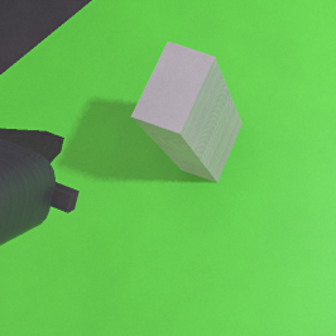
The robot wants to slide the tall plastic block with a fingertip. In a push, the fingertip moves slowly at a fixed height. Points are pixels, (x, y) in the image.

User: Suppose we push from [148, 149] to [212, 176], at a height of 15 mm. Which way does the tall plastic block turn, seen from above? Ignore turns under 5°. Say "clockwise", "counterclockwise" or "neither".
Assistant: counterclockwise
